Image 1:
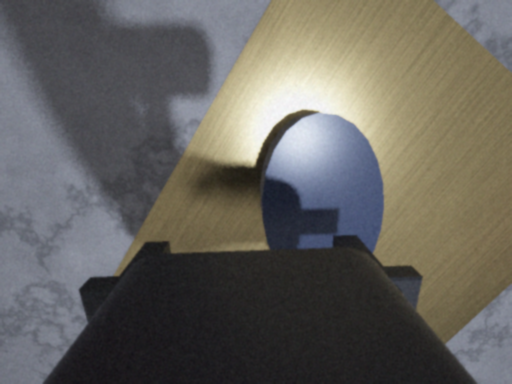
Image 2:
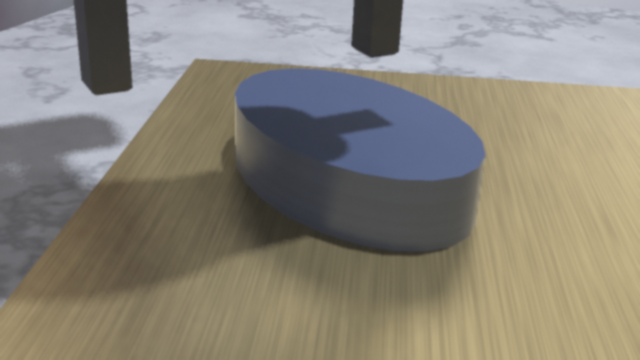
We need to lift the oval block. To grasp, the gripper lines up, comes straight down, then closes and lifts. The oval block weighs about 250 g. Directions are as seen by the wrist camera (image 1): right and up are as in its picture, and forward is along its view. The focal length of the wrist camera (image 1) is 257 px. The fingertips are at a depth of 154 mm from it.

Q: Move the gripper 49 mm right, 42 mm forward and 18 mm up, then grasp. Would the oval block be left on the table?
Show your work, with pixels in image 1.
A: Open fingertips: (253, 214) and (378, 211)
Their height above the table: 16 mm
Way in: clear.
The fingers overlap it by 14 mm from their tips.
Width at the pads: 85 mm
Once gripped, the pads press on it head-on.
Weight: about 250 g
Center of mass: (317, 205), 5 mm horizontally from the middle of where it's gripped
The pads can hold that.
Answer: No
